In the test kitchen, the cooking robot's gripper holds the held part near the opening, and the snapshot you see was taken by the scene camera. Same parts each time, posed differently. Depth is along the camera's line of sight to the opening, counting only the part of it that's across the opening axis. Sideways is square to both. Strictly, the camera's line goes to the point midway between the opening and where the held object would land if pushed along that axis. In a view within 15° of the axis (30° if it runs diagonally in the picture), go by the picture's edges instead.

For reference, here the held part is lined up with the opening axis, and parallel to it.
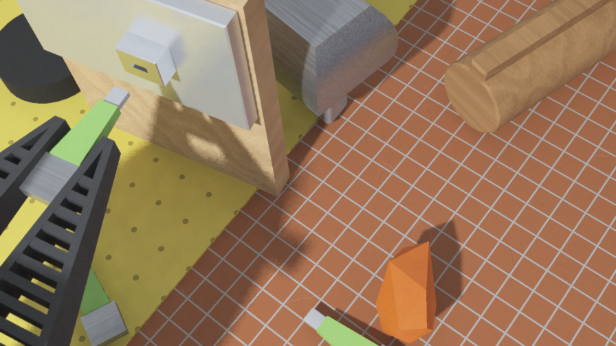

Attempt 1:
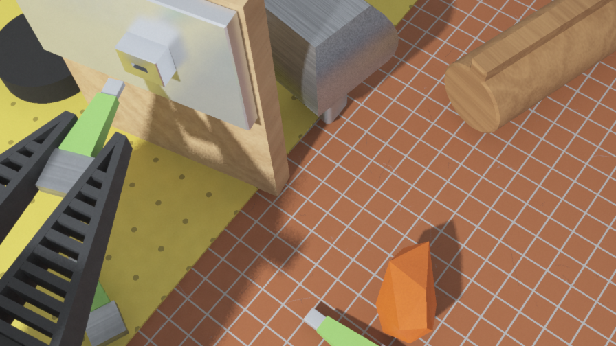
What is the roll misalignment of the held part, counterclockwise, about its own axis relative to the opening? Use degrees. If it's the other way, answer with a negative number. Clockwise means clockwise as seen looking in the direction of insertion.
0
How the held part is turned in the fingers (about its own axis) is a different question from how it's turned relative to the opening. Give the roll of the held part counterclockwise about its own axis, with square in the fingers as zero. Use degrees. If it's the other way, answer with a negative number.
0
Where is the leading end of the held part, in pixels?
x=117, y=81
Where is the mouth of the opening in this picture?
x=139, y=67
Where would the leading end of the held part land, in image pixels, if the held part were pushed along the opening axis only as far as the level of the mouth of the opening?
x=125, y=70

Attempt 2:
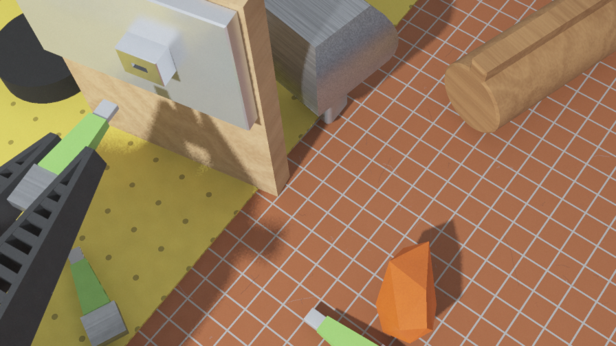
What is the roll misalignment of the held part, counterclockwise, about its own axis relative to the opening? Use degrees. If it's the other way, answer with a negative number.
0
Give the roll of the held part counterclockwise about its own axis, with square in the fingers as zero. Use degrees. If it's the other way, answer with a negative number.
-17
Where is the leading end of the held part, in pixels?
x=111, y=103
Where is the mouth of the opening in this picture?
x=139, y=67
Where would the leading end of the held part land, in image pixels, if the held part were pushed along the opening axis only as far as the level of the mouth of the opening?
x=134, y=72

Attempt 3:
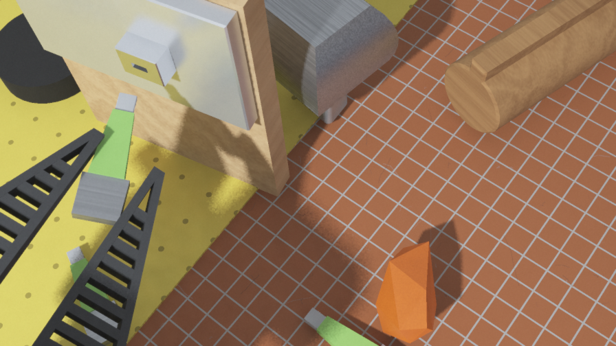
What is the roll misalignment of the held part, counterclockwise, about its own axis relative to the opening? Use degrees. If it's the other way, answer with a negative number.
-17
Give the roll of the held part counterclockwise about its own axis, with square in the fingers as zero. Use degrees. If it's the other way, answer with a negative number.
11
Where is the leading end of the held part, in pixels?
x=128, y=95
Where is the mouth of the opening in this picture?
x=139, y=67
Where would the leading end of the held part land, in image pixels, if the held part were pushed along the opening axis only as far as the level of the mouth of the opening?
x=144, y=74

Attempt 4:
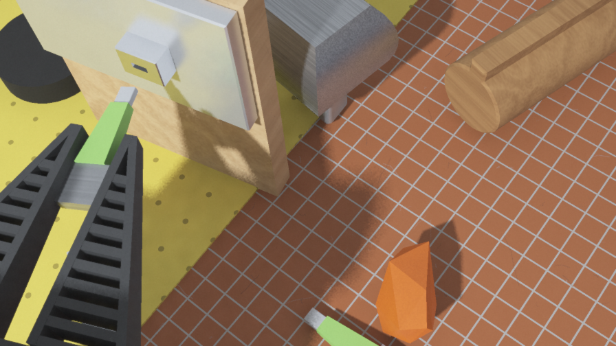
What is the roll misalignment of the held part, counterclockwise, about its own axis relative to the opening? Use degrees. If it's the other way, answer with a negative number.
14
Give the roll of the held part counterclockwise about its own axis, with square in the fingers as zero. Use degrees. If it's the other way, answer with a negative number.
14
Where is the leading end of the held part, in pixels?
x=129, y=88
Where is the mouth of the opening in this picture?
x=139, y=67
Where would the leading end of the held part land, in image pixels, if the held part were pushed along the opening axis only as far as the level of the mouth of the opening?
x=142, y=71

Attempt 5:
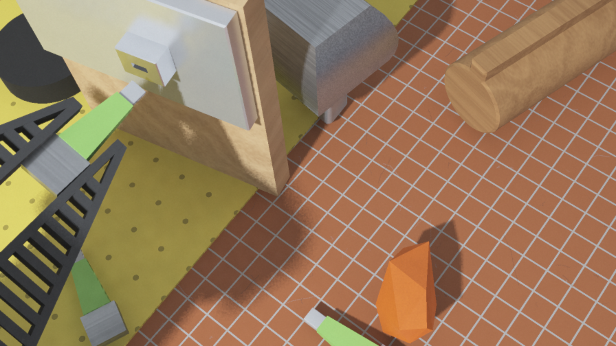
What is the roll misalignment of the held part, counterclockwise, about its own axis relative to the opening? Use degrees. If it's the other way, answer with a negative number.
-25
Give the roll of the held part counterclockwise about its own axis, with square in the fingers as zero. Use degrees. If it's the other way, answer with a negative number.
8
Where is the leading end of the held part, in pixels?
x=138, y=87
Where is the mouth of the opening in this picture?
x=139, y=67
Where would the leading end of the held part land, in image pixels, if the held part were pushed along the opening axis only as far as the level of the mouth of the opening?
x=148, y=73

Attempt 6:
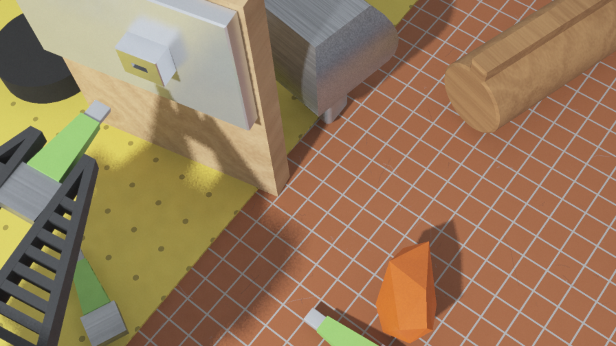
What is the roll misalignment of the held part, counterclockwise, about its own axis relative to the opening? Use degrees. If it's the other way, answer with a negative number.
-14
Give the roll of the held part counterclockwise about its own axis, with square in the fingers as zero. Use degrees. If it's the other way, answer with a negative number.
0
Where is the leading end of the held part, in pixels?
x=103, y=105
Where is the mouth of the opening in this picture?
x=139, y=67
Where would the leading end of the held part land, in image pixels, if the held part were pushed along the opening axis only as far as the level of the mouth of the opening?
x=133, y=65

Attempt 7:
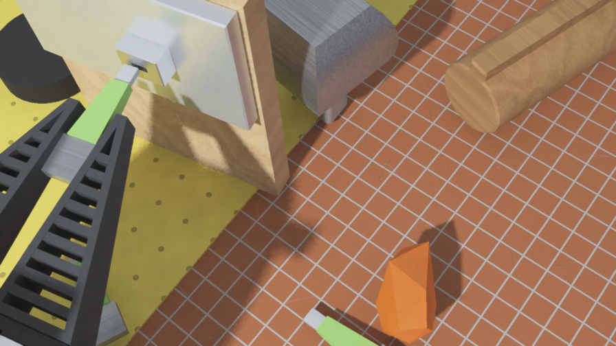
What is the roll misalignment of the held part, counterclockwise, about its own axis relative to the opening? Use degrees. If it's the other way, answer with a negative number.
3
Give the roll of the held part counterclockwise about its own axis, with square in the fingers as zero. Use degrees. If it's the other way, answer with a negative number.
0
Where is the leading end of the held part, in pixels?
x=132, y=67
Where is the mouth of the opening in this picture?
x=139, y=67
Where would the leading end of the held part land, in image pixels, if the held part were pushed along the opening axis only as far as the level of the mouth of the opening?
x=133, y=66
